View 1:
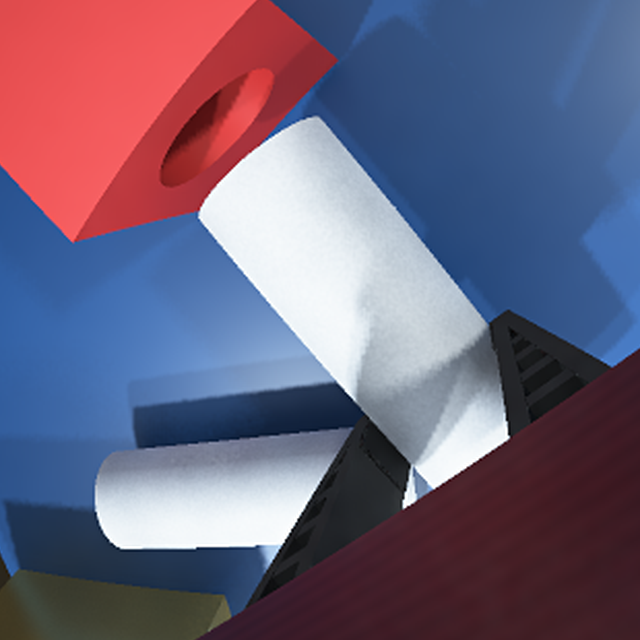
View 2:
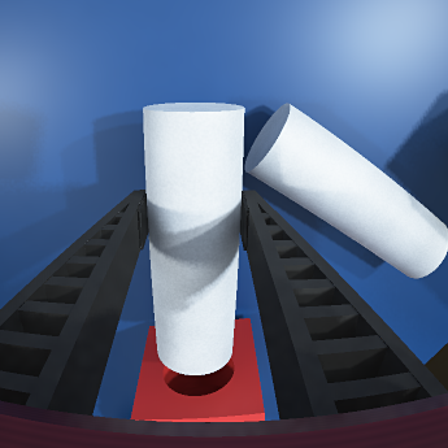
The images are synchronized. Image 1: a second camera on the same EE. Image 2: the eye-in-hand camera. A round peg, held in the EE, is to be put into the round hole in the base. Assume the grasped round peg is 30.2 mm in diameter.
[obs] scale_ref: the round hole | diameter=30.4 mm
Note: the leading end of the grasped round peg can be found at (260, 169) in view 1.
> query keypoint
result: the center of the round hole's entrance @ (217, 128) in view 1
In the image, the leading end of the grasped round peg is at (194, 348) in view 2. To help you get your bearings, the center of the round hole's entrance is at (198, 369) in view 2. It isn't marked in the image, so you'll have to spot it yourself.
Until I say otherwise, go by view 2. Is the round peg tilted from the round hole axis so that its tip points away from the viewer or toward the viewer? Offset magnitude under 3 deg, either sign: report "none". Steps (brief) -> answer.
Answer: Tip at (194, 348)
50 mm back along its center line: (194, 237)
If it were straight, that would be at (176, 237)
The difference has a component of 1.6 px toward the viewer
At about 1.25 px/mm, that's 1.6 / 1.25 = 1.3 mm
Its tail end leans asin(1.3 / 50) = 1° that way, so its tip points away from the viewer
Answer: none
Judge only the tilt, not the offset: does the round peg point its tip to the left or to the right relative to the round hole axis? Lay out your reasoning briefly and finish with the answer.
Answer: Tip at (194, 348)
50 mm back along its center line: (194, 237)
If it were straight, that would be at (176, 237)
The difference has a component of 17.2 px to the right
At about 2.99 px/mm, that's 17.2 / 2.99 = 5.8 mm
Its tail end leans asin(5.8 / 50) = 7° that way, so its tip points to the left
Answer: Left
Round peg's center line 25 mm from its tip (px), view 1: (340, 266)
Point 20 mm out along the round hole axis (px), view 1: (287, 194)
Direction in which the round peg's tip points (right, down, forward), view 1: [-0.61, -0.74, -0.28]
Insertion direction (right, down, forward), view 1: [-0.70, -0.66, -0.26]
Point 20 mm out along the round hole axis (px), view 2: (192, 334)
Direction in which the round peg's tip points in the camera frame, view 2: [0.00, 0.93, 0.37]
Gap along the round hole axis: 12.4 mm
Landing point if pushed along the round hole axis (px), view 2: (198, 369)
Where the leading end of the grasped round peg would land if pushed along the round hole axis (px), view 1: (217, 129)
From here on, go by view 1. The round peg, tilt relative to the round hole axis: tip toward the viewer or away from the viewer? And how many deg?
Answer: 1 deg toward
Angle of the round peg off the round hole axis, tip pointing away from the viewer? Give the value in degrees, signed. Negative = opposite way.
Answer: -1
